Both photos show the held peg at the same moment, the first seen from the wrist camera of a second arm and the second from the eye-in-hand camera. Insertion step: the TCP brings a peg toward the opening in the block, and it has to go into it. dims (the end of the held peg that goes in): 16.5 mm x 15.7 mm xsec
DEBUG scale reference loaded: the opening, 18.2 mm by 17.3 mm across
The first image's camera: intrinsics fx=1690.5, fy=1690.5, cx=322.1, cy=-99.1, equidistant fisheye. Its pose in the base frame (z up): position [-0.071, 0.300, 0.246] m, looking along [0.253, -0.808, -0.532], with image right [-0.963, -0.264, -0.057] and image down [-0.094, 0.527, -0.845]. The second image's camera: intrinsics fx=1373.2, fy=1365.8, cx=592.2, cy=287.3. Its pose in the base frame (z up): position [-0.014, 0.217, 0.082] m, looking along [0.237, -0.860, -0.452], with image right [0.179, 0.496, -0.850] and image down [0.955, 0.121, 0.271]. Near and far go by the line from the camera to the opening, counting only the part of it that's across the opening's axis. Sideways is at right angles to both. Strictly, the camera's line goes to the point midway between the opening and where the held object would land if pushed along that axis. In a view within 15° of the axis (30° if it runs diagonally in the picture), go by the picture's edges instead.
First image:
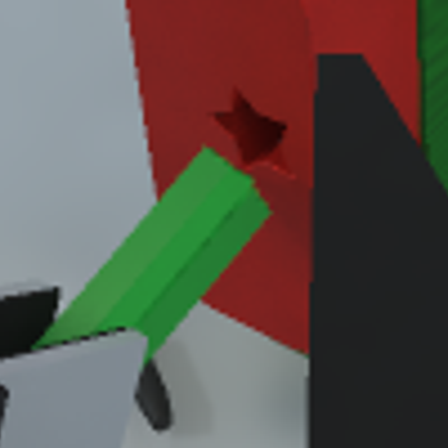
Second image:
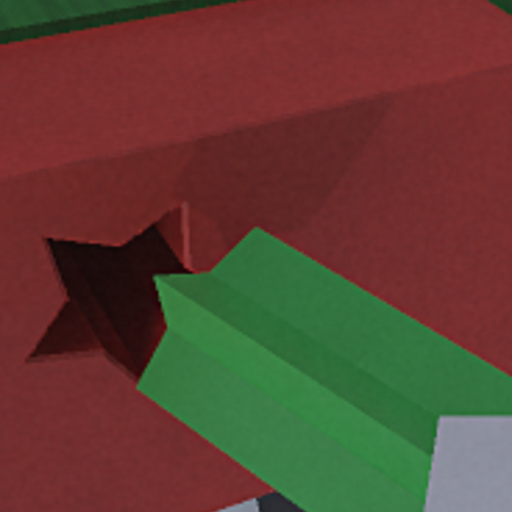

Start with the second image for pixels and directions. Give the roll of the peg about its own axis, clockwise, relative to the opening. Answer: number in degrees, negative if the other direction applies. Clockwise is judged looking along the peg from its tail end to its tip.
0
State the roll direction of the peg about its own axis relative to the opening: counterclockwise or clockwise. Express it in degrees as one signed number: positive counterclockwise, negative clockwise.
0
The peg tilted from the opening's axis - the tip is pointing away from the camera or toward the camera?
Toward
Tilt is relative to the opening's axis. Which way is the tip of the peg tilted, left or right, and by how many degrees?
Left, 16 degrees
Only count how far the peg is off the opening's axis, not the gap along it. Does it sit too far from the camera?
Yes.
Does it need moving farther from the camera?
No.
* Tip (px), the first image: (234, 176)
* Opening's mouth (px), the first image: (252, 135)
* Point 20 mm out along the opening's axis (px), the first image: (176, 202)
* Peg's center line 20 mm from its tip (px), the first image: (159, 265)
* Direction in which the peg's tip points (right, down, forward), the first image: [0.60, -0.68, 0.42]
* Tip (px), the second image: (209, 315)
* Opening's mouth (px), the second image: (132, 300)
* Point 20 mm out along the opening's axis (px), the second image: (207, 420)
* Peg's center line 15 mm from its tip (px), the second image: (327, 392)
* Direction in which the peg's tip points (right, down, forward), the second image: [-0.77, -0.40, 0.50]
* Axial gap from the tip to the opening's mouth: 6 mm
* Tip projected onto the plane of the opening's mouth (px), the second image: (188, 285)
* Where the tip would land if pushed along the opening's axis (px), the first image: (255, 157)
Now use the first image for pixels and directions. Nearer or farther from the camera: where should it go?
nearer
